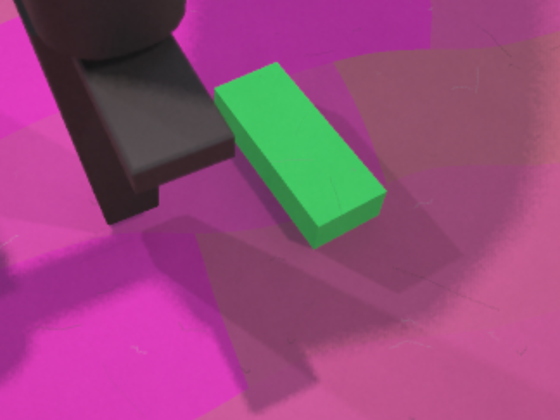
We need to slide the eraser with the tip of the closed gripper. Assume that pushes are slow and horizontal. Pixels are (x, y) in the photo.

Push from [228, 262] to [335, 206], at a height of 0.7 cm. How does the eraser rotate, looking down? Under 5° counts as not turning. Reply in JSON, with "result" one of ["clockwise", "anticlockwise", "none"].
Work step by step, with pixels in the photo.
In the photo, it goes mostly right.
The center of mass is at [294, 149].
The push's line passes below the center of mass.
Pushing right, below the center of mass, turns it counterclockwise.
Answer: {"result": "anticlockwise"}
